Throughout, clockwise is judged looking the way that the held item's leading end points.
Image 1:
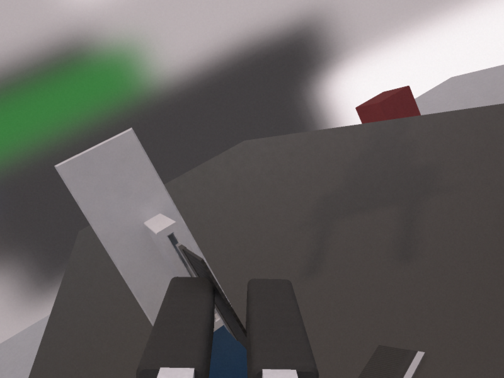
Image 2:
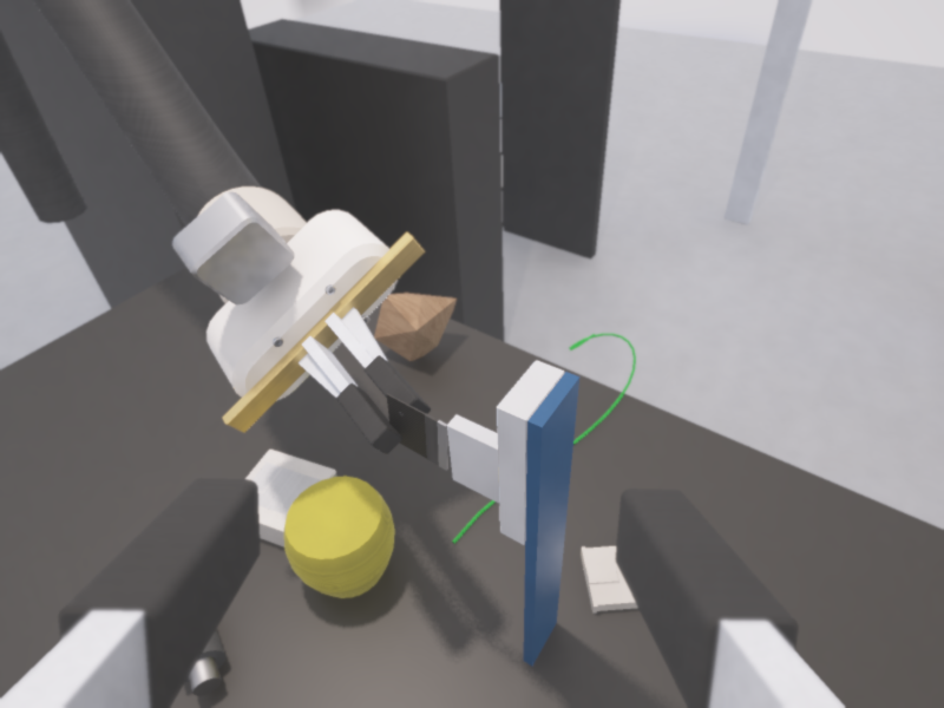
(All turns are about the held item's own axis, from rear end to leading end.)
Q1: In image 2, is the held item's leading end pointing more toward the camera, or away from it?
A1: Toward
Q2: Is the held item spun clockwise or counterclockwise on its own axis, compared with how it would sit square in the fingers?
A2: Counterclockwise
